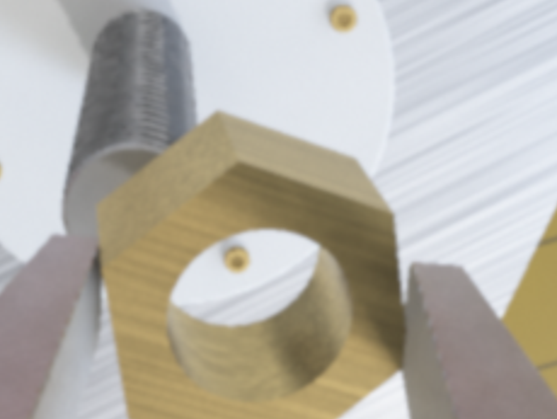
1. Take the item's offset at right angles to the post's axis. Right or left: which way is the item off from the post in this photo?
It's off to the right.
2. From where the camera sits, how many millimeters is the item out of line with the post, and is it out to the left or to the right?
13.0 mm, to the right
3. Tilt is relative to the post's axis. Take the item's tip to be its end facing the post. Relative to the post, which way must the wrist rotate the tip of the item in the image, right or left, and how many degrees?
Right, 5 degrees
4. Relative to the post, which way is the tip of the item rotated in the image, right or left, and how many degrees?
Left, 5 degrees
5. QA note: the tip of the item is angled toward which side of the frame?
Left
